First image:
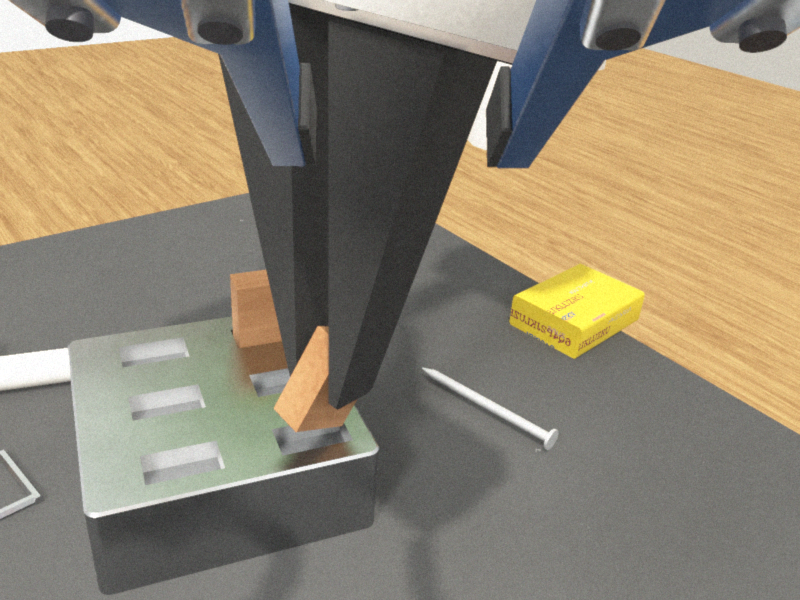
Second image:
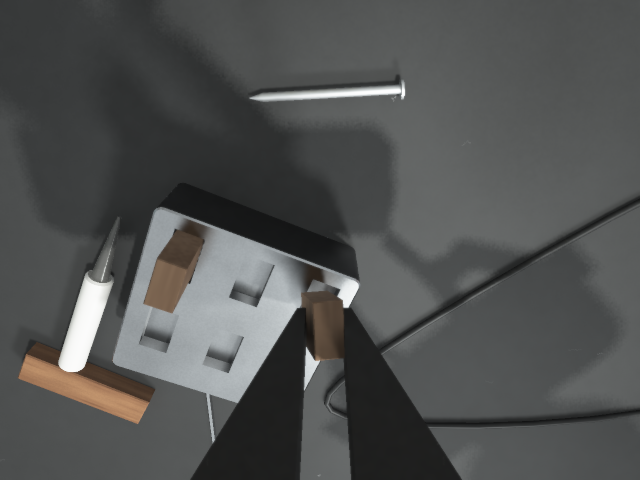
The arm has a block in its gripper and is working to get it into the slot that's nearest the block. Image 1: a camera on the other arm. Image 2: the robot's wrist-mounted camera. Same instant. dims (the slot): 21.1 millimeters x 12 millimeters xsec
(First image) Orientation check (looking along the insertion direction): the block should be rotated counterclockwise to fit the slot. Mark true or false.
False
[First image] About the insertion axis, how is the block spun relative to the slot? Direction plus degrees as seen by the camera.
CCW 23°
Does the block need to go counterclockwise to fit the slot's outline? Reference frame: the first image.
No
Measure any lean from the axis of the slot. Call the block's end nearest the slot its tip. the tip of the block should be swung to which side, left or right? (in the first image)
right
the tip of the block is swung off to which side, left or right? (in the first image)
left
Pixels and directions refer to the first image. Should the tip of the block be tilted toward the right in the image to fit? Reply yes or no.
yes
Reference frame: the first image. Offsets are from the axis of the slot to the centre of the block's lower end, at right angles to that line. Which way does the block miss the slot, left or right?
left
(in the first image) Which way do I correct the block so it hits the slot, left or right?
right
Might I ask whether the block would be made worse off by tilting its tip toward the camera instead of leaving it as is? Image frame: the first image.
Yes
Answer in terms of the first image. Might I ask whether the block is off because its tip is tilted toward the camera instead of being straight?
Yes
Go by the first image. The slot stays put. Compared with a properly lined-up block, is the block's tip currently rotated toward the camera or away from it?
The tip is rotated 8° toward the camera.
